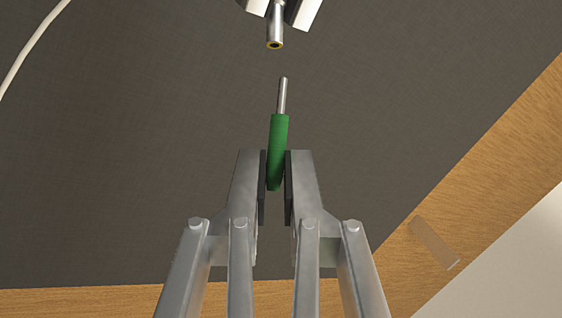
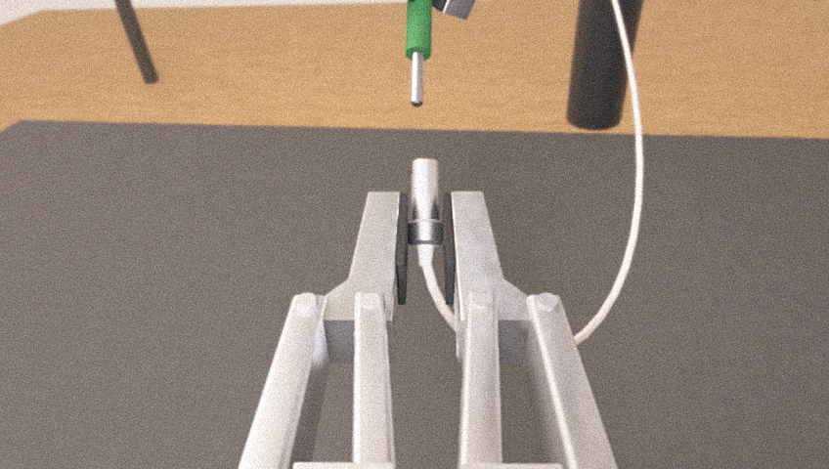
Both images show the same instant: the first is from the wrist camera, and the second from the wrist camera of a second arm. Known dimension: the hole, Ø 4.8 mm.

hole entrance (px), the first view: (274, 45)
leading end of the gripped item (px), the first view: (283, 77)
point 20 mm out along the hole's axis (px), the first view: (273, 85)
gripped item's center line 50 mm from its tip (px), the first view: (273, 184)
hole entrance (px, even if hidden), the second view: (425, 161)
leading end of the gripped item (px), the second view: (416, 105)
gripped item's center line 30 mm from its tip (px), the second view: (419, 21)
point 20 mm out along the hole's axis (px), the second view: (425, 101)
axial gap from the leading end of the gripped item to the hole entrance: 17 mm
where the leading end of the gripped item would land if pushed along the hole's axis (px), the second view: (416, 157)
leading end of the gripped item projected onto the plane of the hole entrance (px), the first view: (284, 43)
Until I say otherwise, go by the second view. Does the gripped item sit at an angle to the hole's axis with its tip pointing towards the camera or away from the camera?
towards
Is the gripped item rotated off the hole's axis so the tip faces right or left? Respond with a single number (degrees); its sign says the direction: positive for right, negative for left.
-1.4
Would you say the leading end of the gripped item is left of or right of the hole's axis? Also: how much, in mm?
left, 3 mm
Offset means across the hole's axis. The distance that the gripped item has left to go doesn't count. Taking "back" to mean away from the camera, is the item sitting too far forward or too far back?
too far forward
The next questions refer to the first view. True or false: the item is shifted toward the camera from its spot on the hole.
True
